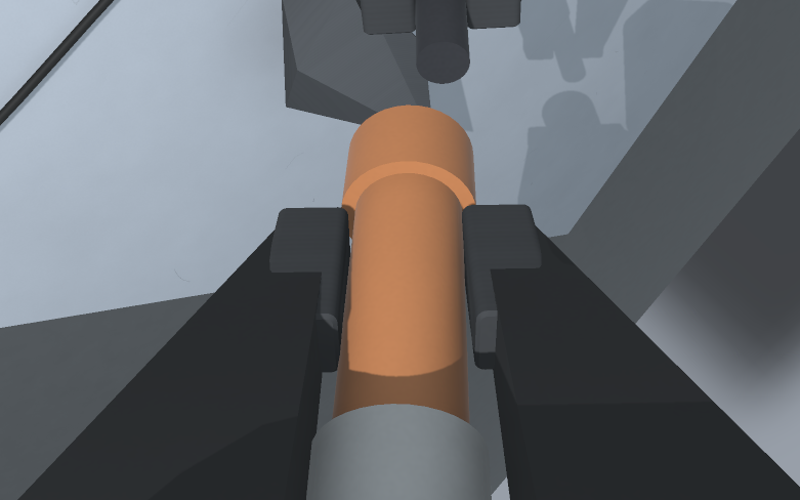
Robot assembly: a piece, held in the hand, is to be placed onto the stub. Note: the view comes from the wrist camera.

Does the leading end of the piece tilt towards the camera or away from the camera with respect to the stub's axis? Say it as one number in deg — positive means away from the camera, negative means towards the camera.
10
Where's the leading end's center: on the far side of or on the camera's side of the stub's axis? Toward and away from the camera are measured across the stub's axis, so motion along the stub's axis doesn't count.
far side
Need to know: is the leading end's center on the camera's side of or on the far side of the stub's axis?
far side
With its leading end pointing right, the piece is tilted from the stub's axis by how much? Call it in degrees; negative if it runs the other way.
1
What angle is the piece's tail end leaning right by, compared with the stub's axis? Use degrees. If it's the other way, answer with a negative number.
-1
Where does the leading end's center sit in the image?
(411, 157)
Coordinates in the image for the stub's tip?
(443, 63)
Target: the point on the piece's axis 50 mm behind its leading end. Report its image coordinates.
(401, 412)
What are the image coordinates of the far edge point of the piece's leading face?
(412, 204)
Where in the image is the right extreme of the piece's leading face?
(473, 156)
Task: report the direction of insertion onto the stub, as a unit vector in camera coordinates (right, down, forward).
[-0.01, -0.81, 0.59]
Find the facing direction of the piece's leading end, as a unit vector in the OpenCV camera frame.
[0.02, -0.69, 0.72]
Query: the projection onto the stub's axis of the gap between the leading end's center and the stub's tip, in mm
18.8 mm
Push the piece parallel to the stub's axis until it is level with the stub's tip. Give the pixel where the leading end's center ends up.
(410, 78)
